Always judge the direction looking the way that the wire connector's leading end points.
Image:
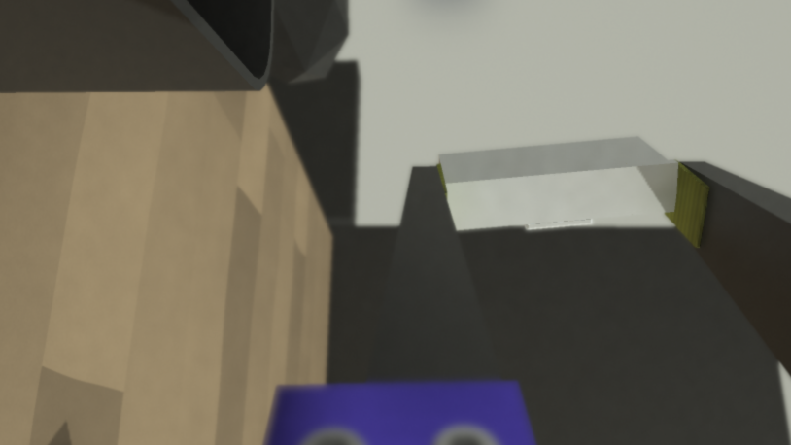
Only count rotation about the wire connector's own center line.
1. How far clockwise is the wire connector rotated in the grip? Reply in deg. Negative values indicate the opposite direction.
-4
